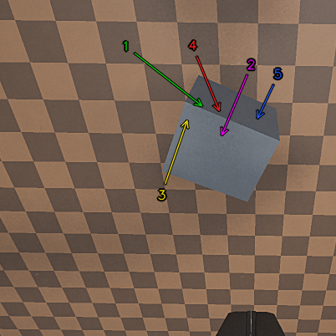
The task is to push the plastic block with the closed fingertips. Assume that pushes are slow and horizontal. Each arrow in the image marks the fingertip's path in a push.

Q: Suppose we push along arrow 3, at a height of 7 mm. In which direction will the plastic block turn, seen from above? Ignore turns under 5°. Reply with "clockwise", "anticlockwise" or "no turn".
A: clockwise
